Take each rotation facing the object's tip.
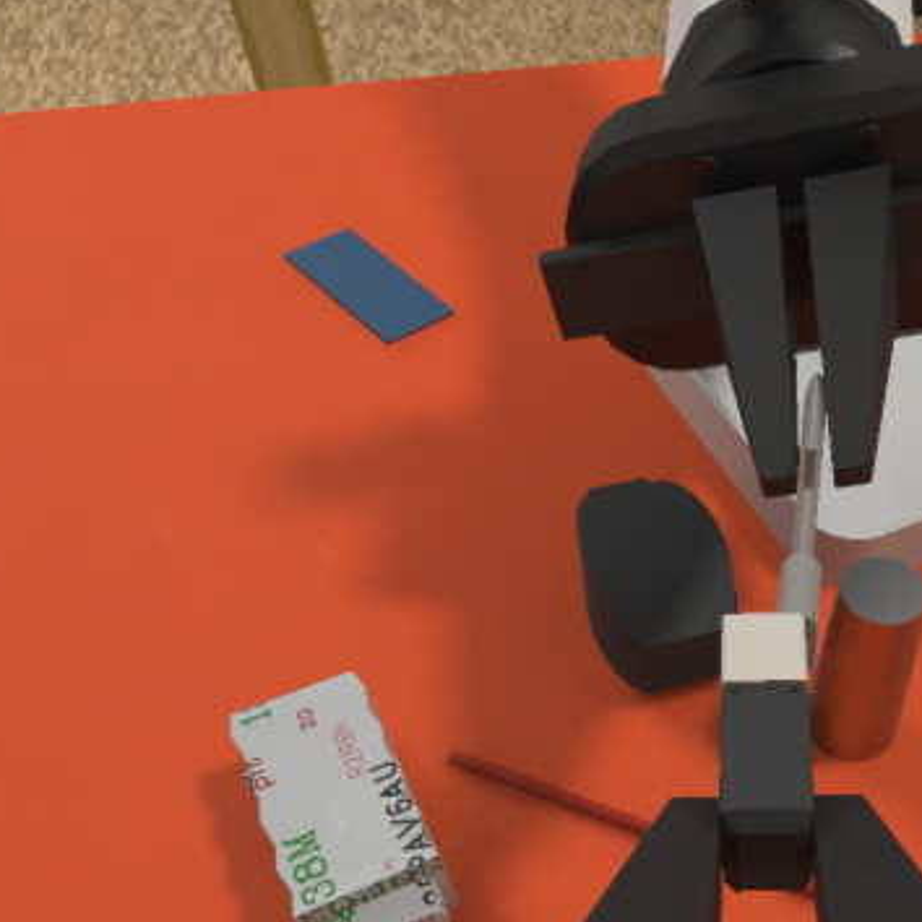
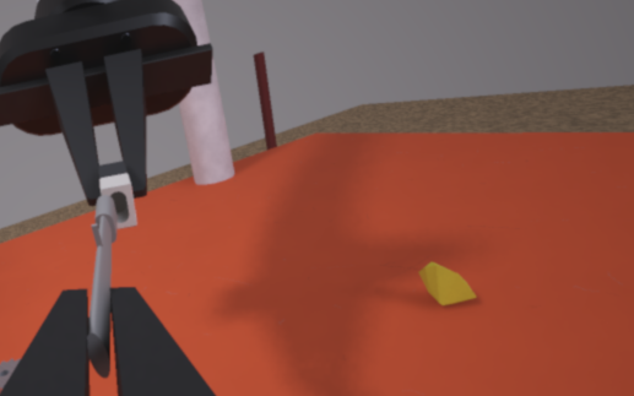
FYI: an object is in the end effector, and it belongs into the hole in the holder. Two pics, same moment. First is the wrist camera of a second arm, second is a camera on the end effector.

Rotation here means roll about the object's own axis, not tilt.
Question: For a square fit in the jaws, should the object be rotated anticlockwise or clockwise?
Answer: anticlockwise

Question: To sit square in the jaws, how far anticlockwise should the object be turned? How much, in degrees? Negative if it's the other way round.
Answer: 11
